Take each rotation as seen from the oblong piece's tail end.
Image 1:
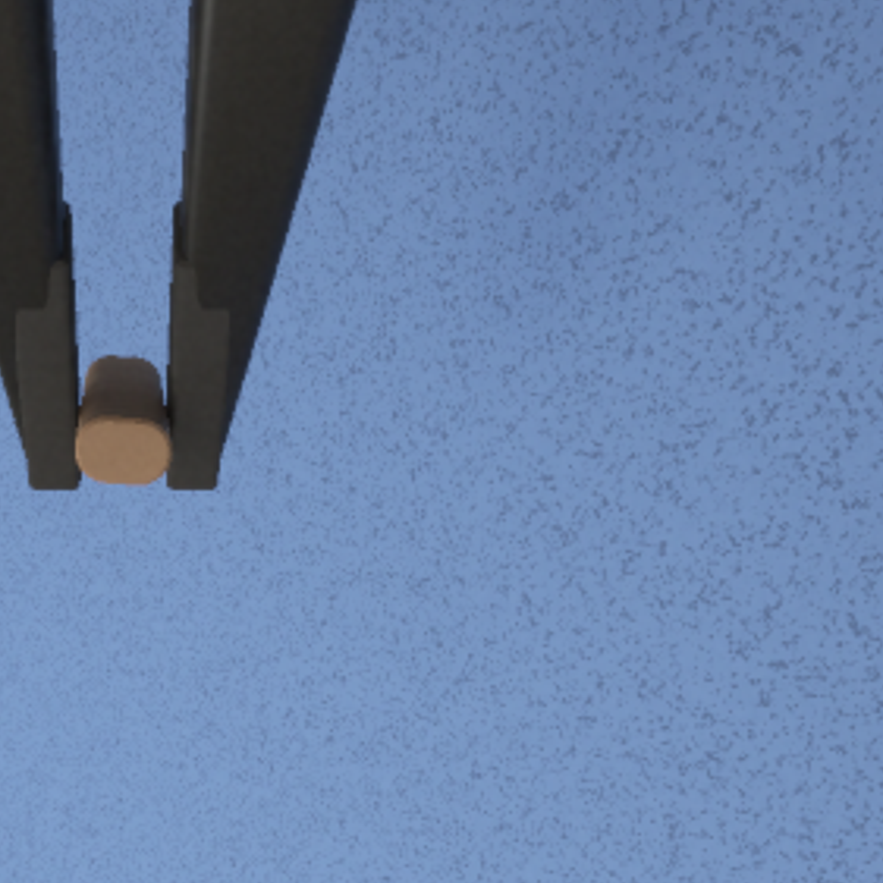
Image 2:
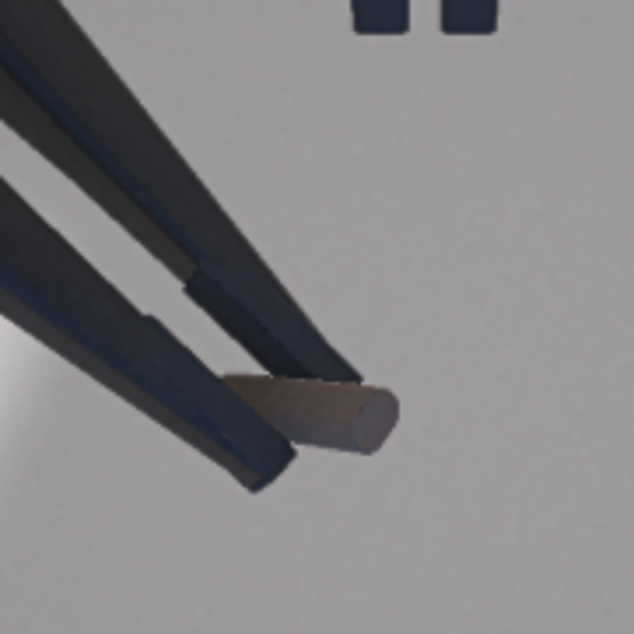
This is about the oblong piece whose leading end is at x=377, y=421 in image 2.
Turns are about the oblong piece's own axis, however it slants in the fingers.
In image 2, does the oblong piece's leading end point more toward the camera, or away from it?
Toward
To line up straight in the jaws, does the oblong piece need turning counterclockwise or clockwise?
Counterclockwise
